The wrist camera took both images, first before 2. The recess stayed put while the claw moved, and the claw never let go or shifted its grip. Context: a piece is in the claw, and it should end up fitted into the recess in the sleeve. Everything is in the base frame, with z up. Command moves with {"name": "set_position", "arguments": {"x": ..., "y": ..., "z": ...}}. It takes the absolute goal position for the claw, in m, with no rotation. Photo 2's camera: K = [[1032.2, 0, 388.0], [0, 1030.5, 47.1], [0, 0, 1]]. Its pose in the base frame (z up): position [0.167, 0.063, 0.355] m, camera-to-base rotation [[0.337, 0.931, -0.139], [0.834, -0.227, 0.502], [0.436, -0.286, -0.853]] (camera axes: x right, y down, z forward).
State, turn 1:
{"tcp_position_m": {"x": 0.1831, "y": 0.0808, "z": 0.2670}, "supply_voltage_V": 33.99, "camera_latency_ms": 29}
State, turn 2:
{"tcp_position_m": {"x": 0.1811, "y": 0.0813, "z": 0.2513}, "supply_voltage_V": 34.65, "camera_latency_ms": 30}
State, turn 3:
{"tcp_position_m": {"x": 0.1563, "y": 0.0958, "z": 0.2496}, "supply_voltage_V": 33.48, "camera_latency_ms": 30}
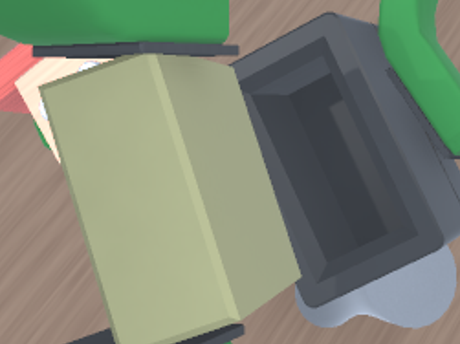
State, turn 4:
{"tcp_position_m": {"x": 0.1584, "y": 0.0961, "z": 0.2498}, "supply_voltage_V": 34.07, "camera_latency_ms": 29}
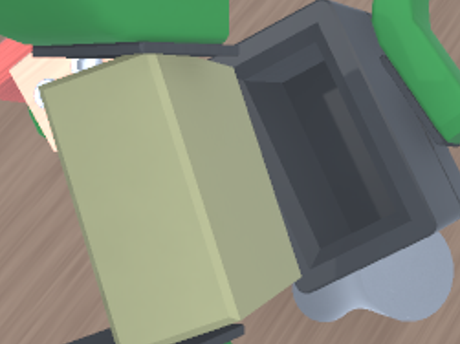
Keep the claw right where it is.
{"name": "set_position", "arguments": {"x": 0.1584, "y": 0.0961, "z": 0.2498}}
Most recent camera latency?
29 ms
